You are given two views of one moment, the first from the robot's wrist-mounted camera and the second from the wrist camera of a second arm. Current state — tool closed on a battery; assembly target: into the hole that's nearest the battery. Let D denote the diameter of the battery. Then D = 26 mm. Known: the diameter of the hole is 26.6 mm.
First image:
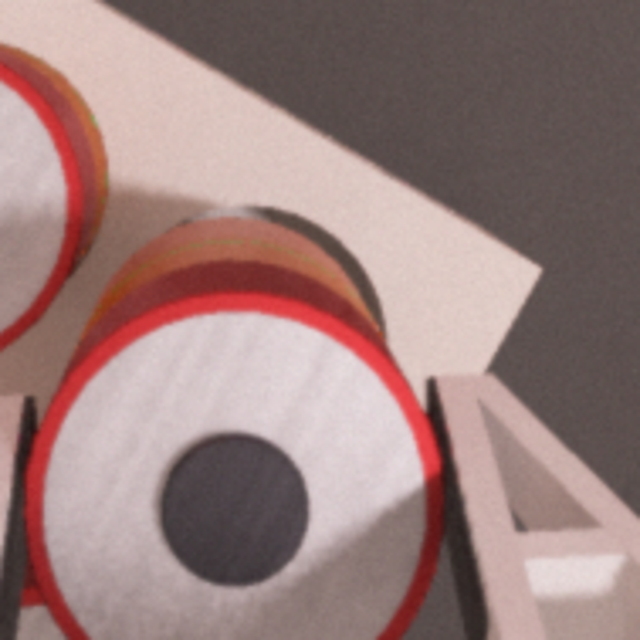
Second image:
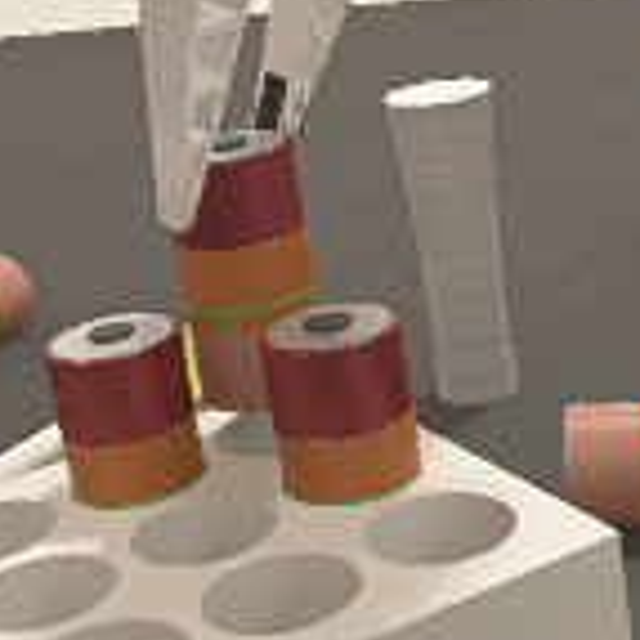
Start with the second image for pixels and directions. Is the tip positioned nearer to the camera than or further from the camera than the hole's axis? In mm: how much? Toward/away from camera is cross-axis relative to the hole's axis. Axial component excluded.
1.3 mm nearer
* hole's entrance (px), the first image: (247, 347)
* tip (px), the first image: (229, 364)
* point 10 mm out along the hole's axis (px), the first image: (248, 366)
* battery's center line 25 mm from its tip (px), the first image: (231, 422)
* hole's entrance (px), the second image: (279, 428)
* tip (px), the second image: (266, 388)
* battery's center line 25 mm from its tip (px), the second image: (246, 269)
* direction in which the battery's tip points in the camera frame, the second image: [0.15, 0.96, 0.24]
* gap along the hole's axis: 9.5 mm
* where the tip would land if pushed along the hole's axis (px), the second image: (274, 431)
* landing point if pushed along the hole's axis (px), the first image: (229, 347)
